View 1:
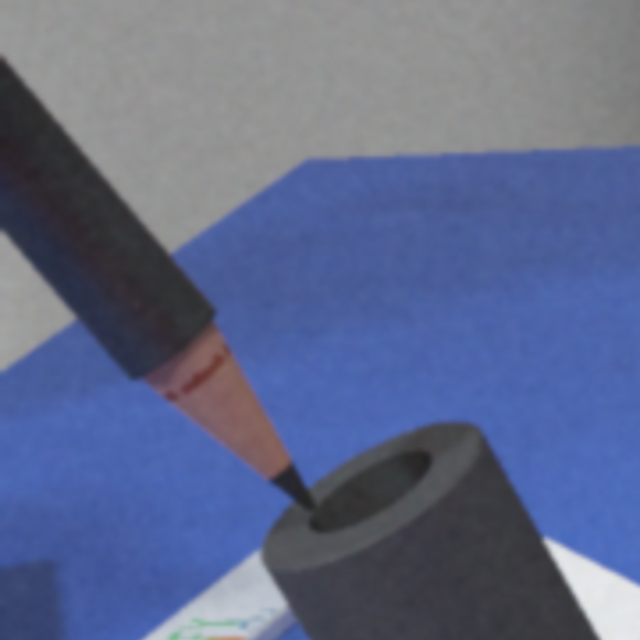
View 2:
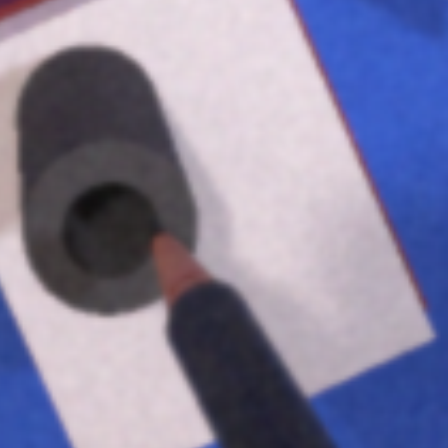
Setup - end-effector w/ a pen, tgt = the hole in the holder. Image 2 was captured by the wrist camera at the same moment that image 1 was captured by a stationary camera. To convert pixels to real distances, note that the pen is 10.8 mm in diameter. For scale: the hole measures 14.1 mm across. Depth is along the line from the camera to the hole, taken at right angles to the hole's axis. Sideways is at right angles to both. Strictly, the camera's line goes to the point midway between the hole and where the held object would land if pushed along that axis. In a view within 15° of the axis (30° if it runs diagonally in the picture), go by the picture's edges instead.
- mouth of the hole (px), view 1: (370, 491)
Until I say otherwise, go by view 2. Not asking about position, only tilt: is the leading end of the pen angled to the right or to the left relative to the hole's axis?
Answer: left
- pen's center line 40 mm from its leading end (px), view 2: (264, 425)
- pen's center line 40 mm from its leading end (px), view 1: (60, 212)
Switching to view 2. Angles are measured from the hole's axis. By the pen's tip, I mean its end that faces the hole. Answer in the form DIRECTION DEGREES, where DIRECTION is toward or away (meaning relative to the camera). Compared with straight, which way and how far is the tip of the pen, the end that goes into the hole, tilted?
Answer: toward 4
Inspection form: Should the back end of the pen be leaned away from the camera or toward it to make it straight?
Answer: The back end should be leaned 4° toward the camera.
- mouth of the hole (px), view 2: (111, 230)
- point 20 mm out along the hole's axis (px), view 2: (127, 315)
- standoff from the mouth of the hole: 1.8 mm
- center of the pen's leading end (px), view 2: (151, 222)
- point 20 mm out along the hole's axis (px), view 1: (276, 330)
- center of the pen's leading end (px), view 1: (312, 508)
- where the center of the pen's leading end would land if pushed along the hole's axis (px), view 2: (149, 216)
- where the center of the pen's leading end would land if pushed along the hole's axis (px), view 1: (321, 523)
